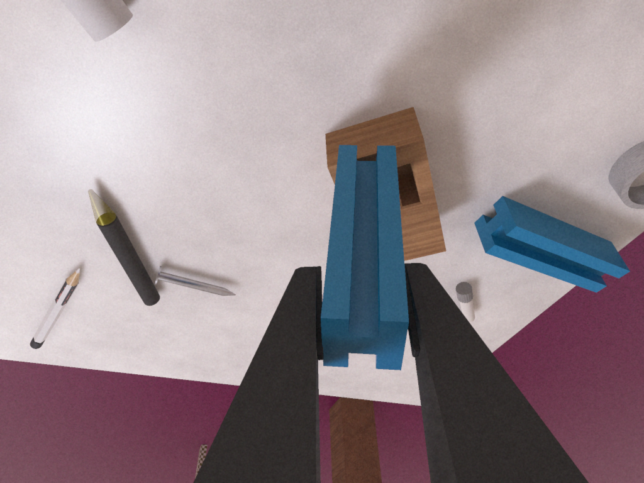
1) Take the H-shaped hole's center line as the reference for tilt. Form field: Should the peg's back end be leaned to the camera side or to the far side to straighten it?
The back end should be leaned 7° to the far side.
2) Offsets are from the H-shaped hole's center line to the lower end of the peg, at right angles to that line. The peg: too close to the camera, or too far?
Too close
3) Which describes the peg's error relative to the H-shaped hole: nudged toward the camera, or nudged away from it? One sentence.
It's nudged toward the camera.
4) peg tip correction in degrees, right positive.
-5
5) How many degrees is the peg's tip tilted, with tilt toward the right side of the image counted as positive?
5°
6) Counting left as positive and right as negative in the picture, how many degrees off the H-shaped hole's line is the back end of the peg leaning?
5°
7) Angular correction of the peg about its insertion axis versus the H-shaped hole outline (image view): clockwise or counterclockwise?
counterclockwise
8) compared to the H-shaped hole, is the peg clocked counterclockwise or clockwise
clockwise
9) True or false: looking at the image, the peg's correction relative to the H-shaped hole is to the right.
True
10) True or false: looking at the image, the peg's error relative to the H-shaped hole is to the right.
False
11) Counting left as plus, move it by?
-8.2 mm
